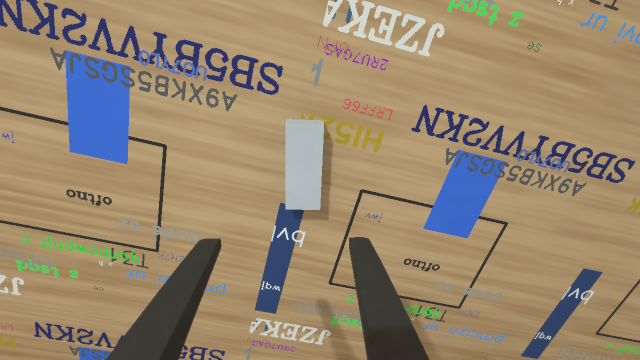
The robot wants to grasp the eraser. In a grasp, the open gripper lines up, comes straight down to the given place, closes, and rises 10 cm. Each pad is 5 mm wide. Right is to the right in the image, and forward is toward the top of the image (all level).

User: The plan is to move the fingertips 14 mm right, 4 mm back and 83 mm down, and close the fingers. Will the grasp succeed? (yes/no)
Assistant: yes

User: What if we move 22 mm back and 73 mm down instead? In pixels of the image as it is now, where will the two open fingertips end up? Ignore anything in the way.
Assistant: (255, 202) and (335, 202)

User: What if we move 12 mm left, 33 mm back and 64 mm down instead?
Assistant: (234, 226) and (315, 226)

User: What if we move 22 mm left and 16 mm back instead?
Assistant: (169, 277) and (292, 275)

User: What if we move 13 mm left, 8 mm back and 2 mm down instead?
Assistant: (190, 256) and (313, 255)
